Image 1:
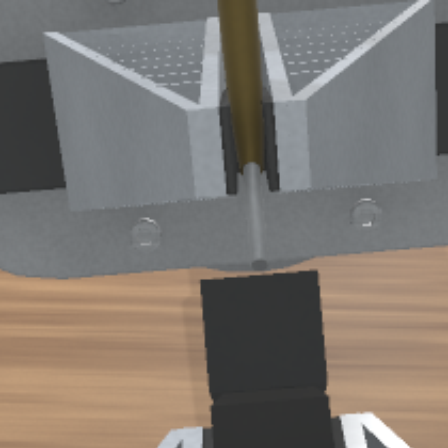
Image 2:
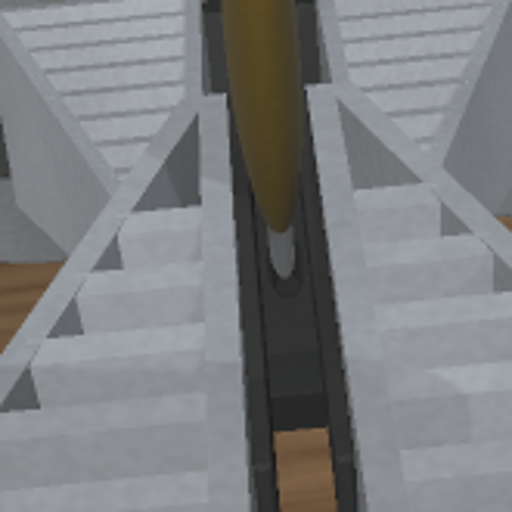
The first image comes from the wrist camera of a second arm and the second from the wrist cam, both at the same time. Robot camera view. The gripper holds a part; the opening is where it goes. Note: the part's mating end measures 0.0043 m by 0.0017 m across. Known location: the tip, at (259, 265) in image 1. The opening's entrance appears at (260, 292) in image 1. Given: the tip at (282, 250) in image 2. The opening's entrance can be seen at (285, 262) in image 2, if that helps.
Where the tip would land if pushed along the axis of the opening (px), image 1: (262, 292)
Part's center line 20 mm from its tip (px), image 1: (242, 62)
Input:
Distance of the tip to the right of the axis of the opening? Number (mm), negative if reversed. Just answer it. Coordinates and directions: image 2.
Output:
0
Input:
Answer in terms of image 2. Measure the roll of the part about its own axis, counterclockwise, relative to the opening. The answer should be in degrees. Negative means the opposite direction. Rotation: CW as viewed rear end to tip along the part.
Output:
0.0
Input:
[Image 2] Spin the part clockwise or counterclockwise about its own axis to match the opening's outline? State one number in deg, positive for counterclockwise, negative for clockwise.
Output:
0.0
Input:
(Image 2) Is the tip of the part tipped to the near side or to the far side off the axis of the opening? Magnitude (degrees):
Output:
Far side, 0.1°
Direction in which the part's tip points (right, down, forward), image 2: [0.03, 0.36, 0.93]
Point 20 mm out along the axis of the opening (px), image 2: (274, 148)
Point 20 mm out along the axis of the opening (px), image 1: (243, 89)
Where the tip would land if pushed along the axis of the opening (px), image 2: (283, 263)
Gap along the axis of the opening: 3 mm
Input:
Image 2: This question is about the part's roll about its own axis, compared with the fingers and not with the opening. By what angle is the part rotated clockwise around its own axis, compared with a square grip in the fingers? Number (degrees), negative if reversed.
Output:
0.0
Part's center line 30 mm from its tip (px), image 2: (262, 49)
